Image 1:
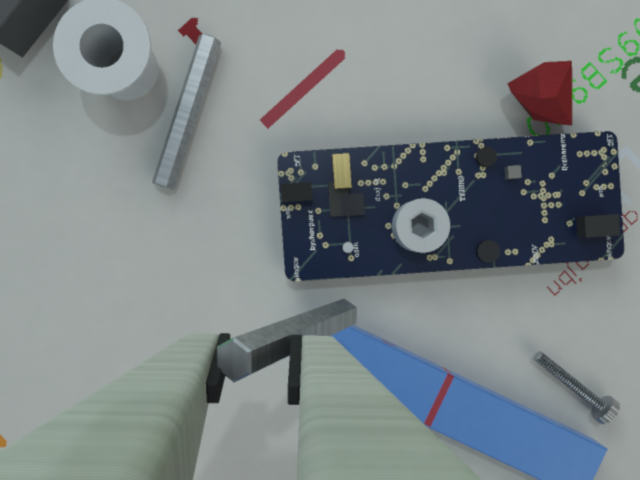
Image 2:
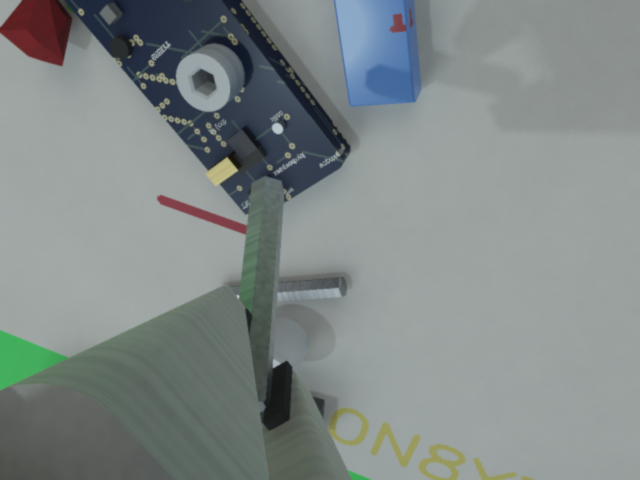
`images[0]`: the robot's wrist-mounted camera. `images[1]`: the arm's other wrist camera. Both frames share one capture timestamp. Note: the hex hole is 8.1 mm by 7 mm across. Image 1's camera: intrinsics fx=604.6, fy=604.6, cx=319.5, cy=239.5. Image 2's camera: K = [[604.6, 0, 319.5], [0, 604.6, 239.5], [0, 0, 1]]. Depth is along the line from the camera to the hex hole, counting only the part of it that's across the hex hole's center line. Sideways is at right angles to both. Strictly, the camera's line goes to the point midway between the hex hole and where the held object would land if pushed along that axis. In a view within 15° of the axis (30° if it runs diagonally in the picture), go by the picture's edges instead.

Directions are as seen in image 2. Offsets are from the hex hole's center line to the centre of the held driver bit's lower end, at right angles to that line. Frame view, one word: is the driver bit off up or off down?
down
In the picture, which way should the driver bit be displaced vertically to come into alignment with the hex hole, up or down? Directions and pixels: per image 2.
Up
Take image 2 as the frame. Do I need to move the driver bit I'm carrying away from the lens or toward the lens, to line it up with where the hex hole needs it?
I need to move it away from the lens.
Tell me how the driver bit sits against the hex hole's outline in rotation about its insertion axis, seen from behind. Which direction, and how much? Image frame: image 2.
Clockwise, 5 degrees
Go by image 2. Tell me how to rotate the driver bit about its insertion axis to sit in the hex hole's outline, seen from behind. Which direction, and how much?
Counterclockwise, 5 degrees
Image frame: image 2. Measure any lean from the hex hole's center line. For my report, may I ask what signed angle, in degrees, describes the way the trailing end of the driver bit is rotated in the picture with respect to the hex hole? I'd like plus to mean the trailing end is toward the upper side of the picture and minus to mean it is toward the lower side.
-24°
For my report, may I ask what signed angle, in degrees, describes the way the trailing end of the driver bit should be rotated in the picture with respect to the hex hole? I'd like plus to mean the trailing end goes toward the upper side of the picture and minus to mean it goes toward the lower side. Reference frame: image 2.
+24°
